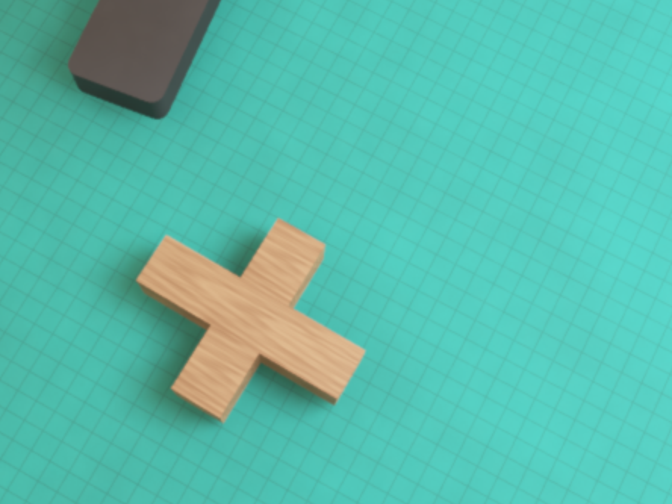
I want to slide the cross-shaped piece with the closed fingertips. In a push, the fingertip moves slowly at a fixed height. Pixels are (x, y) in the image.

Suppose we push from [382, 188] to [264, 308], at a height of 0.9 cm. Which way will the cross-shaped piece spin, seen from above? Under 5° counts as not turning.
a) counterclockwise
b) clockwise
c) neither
c
